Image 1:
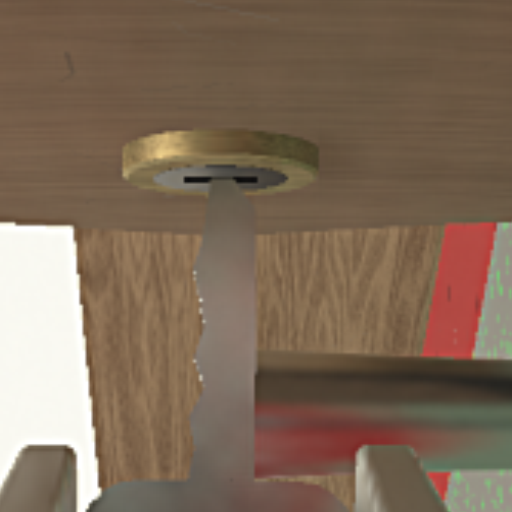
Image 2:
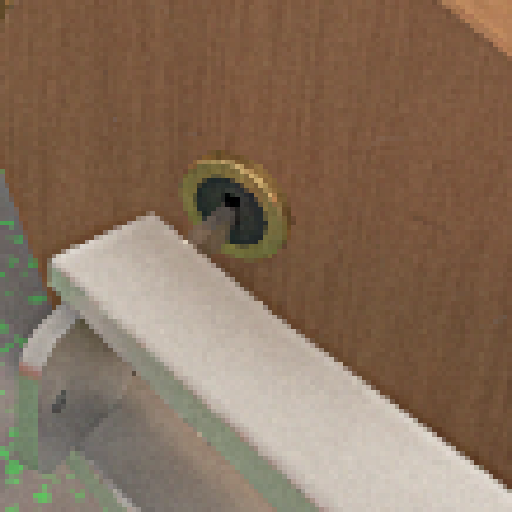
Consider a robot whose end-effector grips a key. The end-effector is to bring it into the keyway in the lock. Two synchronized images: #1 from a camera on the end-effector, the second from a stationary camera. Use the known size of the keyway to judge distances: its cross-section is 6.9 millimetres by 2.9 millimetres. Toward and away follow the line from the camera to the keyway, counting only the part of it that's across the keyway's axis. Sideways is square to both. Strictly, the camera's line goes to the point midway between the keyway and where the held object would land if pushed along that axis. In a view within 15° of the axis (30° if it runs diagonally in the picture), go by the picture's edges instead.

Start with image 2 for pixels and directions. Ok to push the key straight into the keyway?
Yes. It's lined up and straight, so guide it straight in.
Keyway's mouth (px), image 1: (220, 178)
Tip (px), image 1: (221, 180)
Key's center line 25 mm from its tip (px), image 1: (218, 447)
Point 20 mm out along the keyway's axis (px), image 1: (220, 391)
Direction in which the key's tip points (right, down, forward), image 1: [0.01, -1.00, 0.00]
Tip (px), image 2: (229, 212)
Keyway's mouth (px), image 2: (230, 211)
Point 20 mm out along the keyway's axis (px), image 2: (160, 285)
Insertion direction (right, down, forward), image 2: [0.59, -0.50, 0.63]
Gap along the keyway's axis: 0.2 mm
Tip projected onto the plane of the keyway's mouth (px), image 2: (230, 211)
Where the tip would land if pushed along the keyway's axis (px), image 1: (221, 178)
